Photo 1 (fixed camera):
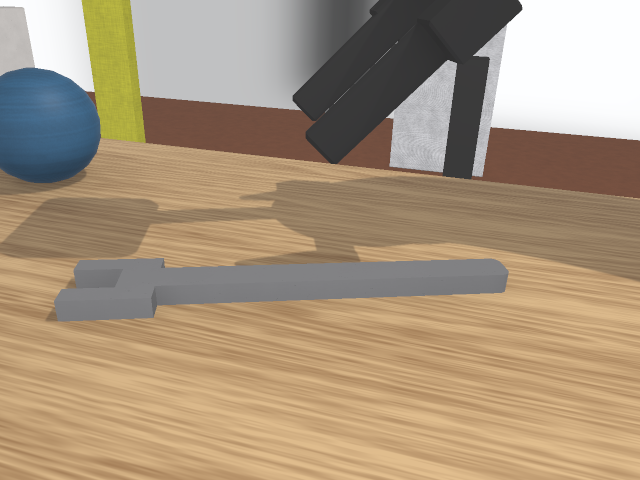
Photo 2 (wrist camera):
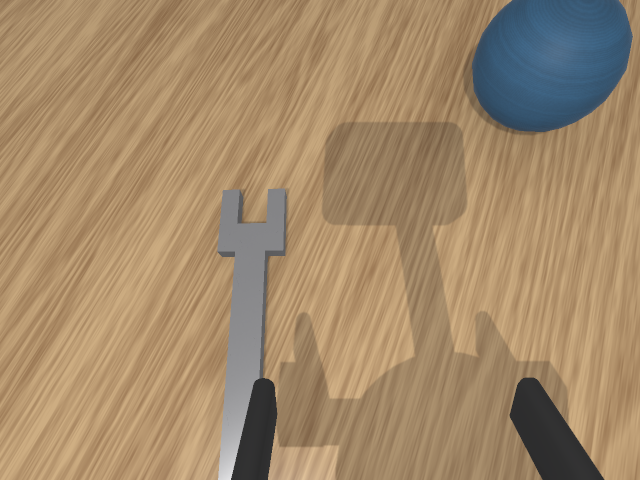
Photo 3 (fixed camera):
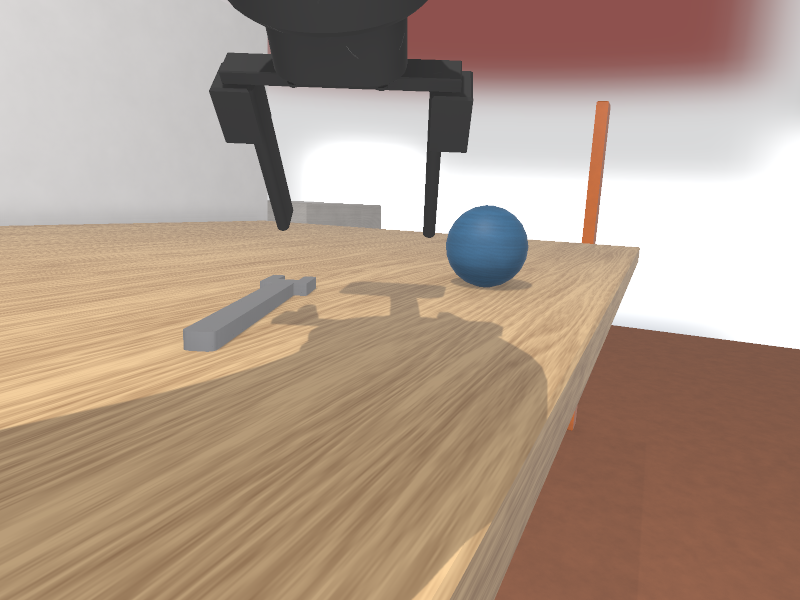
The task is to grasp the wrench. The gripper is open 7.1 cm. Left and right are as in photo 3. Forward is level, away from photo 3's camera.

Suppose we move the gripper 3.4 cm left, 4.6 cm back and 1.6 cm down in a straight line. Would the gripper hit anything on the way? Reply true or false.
false
